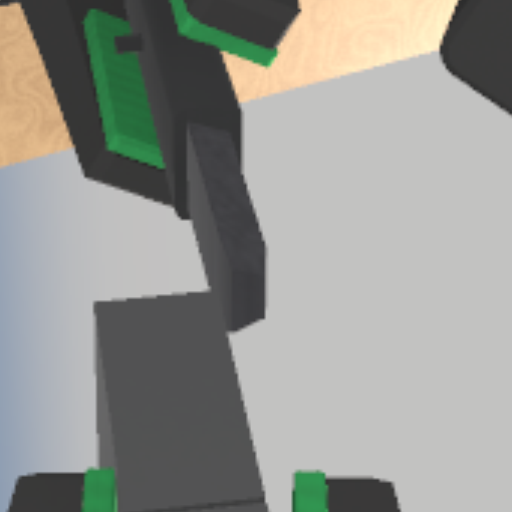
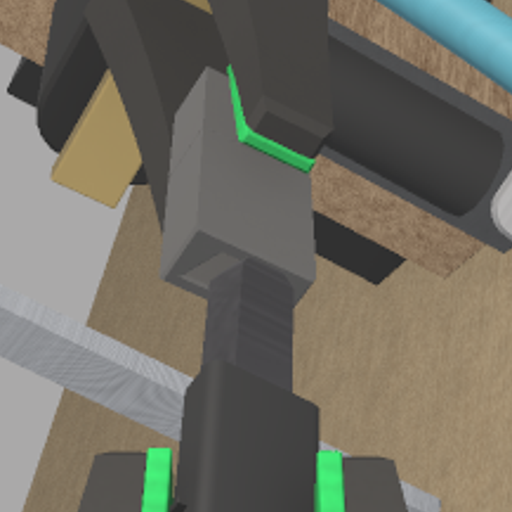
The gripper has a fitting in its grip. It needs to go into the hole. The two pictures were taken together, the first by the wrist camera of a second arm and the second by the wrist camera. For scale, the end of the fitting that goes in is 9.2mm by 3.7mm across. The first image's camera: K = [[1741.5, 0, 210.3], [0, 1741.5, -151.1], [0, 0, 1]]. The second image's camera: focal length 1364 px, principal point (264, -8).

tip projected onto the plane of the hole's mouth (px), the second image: (259, 220)
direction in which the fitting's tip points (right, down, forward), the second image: [0.03, -0.47, 0.88]
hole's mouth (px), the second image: (237, 280)
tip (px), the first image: (248, 299)
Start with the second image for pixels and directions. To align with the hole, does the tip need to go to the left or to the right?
left
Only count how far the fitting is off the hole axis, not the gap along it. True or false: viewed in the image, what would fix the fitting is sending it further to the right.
False
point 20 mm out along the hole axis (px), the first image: (124, 196)
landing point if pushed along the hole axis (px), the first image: (269, 381)
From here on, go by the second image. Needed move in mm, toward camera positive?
-8.3 mm
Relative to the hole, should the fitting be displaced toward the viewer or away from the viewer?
Away from the viewer
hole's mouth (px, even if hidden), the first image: (155, 372)
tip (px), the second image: (259, 273)
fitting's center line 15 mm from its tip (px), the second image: (253, 380)
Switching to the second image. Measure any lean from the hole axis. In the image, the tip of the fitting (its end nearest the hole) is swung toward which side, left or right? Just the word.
right
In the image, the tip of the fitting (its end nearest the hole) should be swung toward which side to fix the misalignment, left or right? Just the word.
left
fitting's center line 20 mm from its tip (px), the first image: (204, 149)
